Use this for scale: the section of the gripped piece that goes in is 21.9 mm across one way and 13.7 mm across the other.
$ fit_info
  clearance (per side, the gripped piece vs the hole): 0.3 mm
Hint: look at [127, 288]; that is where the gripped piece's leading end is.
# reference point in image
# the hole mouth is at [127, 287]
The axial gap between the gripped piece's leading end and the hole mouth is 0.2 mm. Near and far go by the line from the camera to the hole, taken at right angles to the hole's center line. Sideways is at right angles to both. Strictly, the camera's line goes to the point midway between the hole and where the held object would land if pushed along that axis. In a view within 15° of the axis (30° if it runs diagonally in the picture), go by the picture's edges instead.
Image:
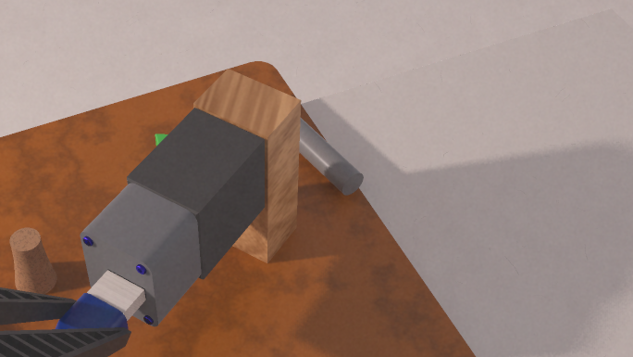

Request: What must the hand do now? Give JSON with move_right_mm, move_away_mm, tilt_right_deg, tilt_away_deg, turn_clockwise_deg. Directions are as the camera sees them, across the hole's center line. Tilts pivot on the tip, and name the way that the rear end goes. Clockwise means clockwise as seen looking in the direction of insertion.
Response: {"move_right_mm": 0.0, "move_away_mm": 0.0, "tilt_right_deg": 0, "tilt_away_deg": 0, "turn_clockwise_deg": 0}
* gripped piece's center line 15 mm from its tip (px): [108, 309]
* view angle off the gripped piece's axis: 64.4 degrees
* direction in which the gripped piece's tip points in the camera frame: [0.53, -0.64, 0.56]
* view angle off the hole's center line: 64.4 degrees
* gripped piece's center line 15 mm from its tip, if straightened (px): [108, 309]
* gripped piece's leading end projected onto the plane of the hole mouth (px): [127, 287]
